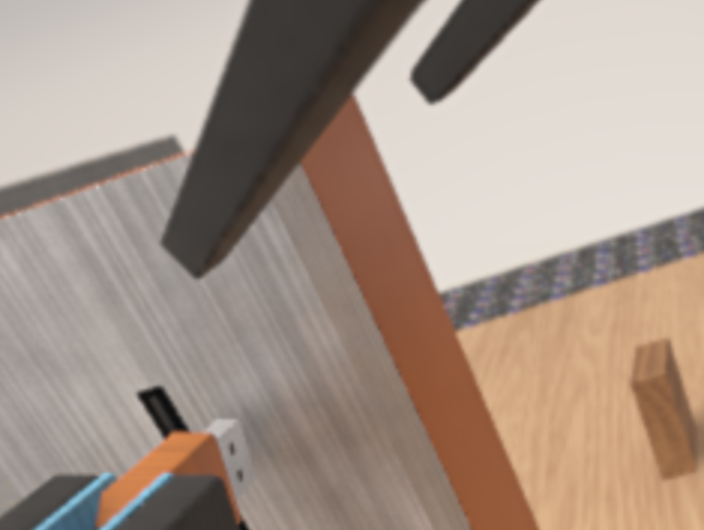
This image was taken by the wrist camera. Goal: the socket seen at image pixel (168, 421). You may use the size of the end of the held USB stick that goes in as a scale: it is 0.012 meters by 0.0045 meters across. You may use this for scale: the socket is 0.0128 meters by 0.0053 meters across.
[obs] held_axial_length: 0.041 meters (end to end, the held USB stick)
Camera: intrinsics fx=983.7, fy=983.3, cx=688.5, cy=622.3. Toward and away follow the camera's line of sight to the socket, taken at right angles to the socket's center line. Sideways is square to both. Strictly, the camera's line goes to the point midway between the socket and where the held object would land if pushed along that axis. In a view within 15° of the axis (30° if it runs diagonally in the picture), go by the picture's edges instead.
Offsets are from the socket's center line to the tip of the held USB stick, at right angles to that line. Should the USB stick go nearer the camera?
No
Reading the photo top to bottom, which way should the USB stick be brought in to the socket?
Toward the top
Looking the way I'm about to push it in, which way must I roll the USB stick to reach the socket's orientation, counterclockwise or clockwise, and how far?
Counterclockwise, 15.2°.
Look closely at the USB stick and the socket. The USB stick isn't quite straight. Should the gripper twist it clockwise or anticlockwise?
anticlockwise
